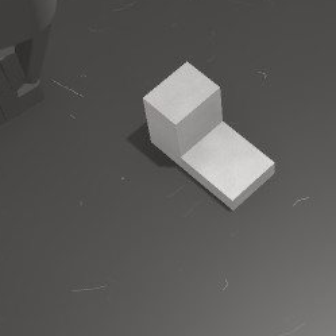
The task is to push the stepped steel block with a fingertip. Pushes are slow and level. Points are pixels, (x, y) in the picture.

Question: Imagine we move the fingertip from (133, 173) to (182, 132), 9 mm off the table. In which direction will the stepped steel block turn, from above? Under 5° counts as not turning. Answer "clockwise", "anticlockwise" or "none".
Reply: clockwise
